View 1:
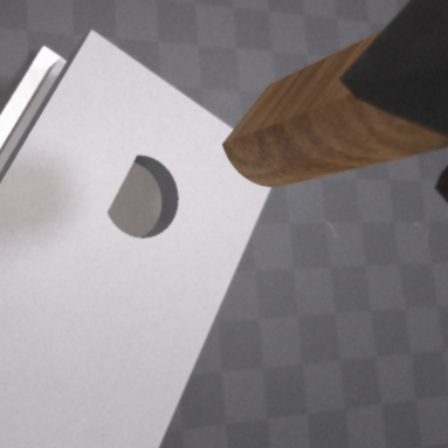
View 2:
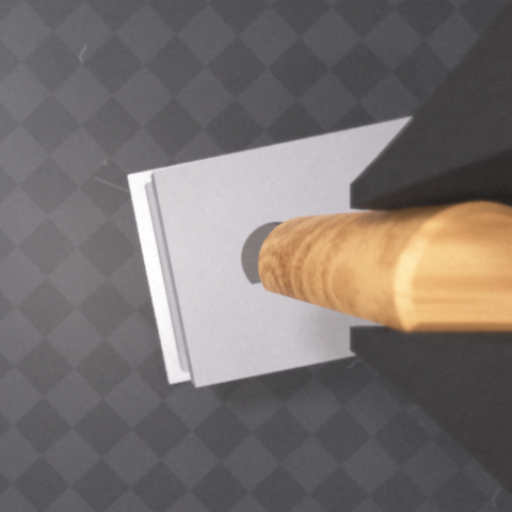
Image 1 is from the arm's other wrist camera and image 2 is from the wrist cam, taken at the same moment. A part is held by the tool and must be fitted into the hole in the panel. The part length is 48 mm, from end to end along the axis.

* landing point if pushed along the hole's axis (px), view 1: (154, 169)
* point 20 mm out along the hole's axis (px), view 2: (306, 256)

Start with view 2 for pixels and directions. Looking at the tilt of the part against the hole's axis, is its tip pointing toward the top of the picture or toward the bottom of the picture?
up

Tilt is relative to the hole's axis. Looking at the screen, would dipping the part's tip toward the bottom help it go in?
Yes
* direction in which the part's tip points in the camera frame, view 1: [-0.31, 0.22, 0.93]
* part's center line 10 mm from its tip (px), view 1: (303, 121)
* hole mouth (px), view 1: (141, 196)
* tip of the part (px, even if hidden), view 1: (263, 135)
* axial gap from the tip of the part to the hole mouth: 35.9 mm
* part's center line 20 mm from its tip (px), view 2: (354, 269)
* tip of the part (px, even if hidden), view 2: (303, 263)

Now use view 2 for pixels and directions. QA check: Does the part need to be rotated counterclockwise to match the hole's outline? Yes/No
Yes

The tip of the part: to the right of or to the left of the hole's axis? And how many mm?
5.7 mm left

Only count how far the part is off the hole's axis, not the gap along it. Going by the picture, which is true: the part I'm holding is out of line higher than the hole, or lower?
lower

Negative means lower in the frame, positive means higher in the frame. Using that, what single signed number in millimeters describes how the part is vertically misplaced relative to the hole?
-1.3 mm
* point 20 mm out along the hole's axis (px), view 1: (194, 183)
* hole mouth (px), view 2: (277, 257)
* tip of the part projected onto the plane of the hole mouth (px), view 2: (250, 263)
